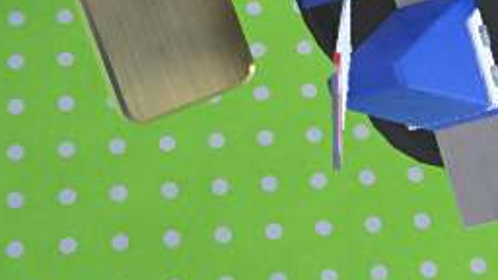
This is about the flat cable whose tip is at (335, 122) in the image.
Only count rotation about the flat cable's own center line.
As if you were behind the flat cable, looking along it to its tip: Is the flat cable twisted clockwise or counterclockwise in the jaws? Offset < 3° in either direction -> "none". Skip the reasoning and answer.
Counterclockwise
